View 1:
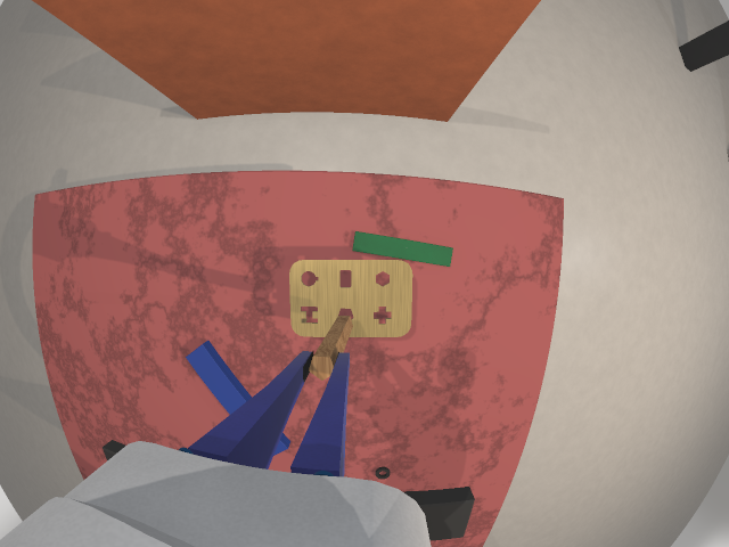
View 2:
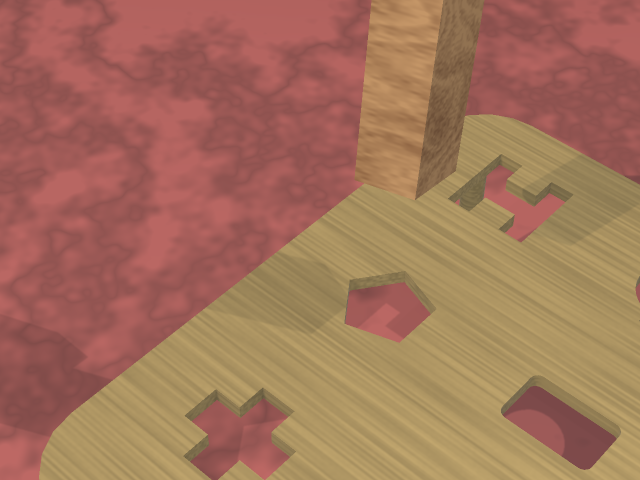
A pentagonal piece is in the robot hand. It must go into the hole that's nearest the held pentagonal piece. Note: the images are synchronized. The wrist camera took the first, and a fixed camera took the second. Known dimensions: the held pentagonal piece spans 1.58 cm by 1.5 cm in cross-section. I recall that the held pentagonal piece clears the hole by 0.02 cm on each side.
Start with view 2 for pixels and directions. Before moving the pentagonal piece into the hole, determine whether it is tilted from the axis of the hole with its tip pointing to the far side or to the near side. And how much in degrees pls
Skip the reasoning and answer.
4 deg to the near side

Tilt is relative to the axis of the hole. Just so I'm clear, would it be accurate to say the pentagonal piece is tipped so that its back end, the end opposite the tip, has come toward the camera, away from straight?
No

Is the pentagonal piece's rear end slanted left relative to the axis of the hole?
no

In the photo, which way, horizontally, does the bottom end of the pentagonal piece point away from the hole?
Left

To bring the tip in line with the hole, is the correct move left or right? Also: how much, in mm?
0.8 mm left

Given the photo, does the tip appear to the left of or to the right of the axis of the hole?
right

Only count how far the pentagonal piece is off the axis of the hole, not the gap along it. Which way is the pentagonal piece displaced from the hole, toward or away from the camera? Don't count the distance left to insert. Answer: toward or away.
toward

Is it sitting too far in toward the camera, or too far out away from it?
Too far in toward the camera
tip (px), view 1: [344, 323]
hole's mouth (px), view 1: [345, 315]
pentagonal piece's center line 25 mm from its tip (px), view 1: [340, 330]
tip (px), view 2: [401, 164]
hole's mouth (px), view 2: [387, 304]
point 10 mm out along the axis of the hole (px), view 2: [389, 265]
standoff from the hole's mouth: 33.5 mm
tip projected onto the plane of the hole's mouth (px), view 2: [391, 307]
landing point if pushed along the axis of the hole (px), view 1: [345, 314]
